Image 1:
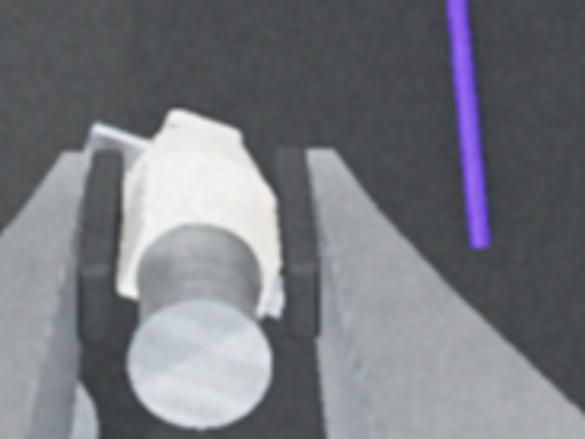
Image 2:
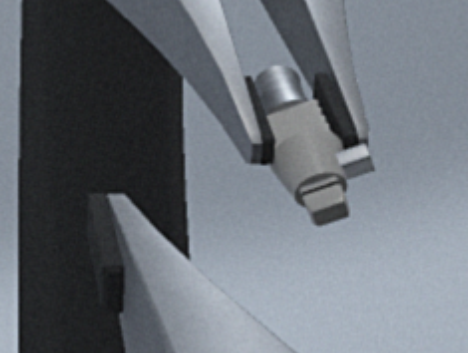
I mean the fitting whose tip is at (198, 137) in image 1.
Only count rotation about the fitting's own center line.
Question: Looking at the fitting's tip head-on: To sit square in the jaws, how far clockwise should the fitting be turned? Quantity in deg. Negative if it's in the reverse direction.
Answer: 20
